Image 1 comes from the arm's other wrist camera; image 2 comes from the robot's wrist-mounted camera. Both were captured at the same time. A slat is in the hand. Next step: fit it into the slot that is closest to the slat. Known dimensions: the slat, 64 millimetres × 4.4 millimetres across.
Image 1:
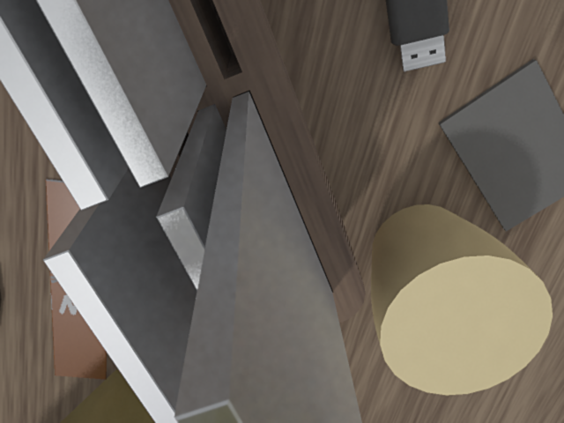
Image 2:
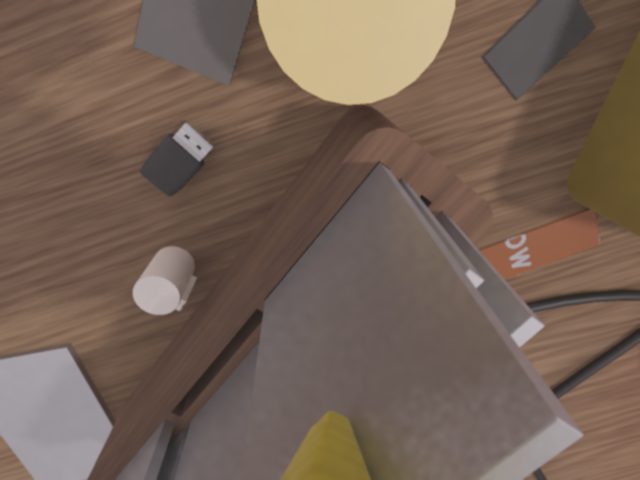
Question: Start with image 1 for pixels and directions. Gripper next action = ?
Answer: It's lined up and straight, so push it straight in.
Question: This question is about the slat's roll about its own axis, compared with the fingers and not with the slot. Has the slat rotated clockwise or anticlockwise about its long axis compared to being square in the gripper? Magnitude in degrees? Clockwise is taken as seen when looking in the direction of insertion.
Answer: 0 degrees
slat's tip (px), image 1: [287, 204]
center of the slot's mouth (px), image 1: [287, 203]
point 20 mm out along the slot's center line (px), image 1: [292, 239]
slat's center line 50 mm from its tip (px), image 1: [301, 319]
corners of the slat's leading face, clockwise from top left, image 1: [232, 97], [248, 91], [332, 292], [318, 297]
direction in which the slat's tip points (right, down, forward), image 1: [-0.04, -0.43, 0.90]
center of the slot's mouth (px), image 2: [323, 239]
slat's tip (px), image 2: [323, 239]
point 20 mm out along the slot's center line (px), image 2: [326, 267]
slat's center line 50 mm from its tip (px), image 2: [334, 331]
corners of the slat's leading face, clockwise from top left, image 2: [379, 162], [390, 170], [274, 306], [265, 300]
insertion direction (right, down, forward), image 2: [-0.04, -0.43, 0.90]
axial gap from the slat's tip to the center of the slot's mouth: 0.2 mm
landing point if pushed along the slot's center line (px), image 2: [323, 239]
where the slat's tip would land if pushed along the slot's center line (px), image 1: [287, 203]
